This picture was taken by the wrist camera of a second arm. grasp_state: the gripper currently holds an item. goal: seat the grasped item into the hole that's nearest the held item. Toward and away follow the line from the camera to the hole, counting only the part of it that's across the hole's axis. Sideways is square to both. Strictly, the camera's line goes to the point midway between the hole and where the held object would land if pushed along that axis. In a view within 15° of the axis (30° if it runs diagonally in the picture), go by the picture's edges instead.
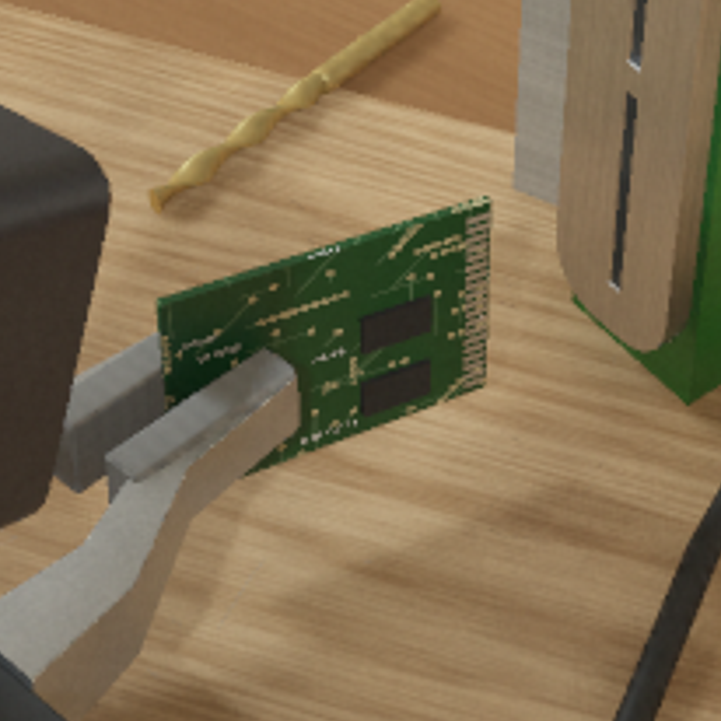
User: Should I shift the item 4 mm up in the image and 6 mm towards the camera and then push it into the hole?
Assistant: Not yet. Swing the item's rear end 9° down in the image and 8° towards the camera, pivoting on its leading end. Then make that move, and push it straight in.
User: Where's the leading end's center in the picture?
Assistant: (487, 293)
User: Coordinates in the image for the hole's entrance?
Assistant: (622, 194)
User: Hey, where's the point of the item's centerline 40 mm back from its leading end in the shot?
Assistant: (230, 382)
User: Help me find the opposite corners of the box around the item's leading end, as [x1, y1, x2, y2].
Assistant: [482, 195, 492, 385]
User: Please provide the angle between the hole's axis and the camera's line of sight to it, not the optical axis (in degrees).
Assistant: 59°
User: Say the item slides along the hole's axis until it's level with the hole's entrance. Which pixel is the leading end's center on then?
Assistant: (616, 224)
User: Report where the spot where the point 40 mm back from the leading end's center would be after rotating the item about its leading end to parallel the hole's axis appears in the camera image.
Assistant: (255, 417)
